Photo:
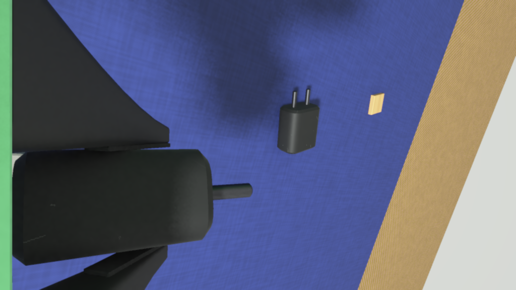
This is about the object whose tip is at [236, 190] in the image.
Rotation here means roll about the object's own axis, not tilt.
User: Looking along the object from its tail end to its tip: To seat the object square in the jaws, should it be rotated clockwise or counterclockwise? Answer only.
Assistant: clockwise
